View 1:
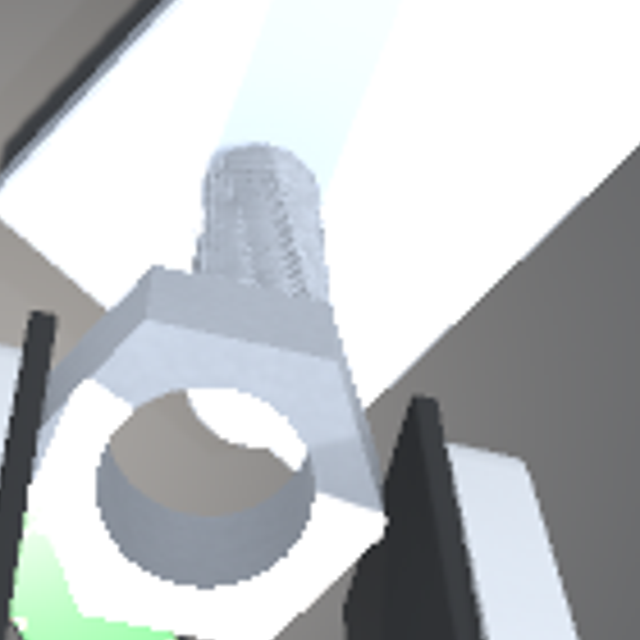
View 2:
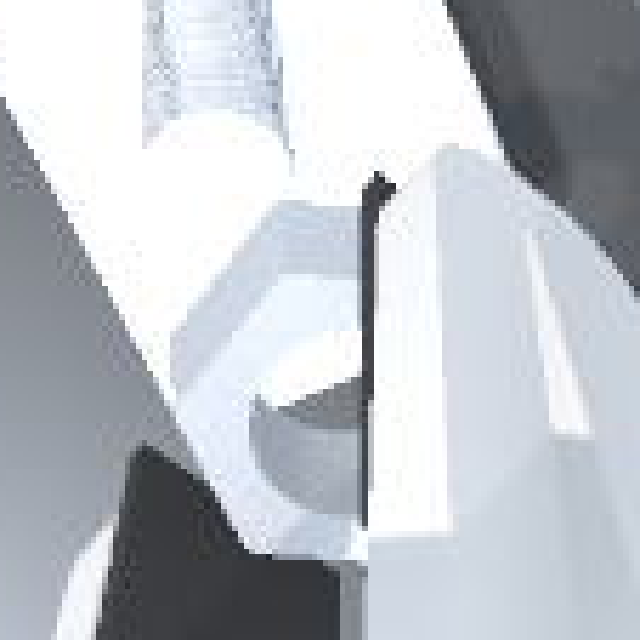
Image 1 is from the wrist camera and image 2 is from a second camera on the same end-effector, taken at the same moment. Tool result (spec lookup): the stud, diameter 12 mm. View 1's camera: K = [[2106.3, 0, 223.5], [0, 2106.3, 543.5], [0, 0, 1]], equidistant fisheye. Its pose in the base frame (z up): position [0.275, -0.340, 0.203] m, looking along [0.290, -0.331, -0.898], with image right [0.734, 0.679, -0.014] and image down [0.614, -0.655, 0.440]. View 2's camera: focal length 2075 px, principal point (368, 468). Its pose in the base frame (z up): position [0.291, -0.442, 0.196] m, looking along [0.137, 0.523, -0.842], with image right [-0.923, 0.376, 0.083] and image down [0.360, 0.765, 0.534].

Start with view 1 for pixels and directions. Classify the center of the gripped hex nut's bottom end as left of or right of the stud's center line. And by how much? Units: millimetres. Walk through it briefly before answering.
Leading end at (208, 422), stud at (260, 379)
Gap along the axis ≈ 24.8 mm
Pushed straight on, it lands at (215, 292)
Its miss has a component of 47.4 px left
Scale that way ≈ 13.46 px/mm
Offset = 47.4 / 13.46 = 3.5 mm
Answer: Left, 3.5 mm
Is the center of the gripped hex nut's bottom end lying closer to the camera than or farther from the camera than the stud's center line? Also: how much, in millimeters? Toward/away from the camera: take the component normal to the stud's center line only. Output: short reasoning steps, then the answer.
View 1: leading end at (208, 422), stud at (260, 379)
View 2: leading end at (345, 342), stud at (216, 184)
Let g be the gap along the axis, d the offset away from view 1's camera, and s the offset to the right in view 1
s ≈ -3.5 mm
In view 1 it looks 2.7 mm out along the axis: 0.37 g + 0.93 d + 0.03 s = 2.7
In view 2 it looks 10.2 mm out along the axis: 0.42 g - 0.41 d + 0.81 s = 10.2
Solving: g = 24.5 mm, d = -6.7 mm
Answer: Closer, 6.7 mm
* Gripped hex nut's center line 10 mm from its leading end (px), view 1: (204, 489)
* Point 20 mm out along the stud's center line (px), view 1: (261, 490)
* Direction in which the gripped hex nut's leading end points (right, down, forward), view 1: [0.01, -0.44, 0.90]
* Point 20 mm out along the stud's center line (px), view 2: (223, 314)
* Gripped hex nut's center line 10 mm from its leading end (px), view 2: (357, 424)
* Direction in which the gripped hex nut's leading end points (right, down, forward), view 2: [-0.08, -0.53, 0.84]
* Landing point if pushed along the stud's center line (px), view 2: (320, 178)
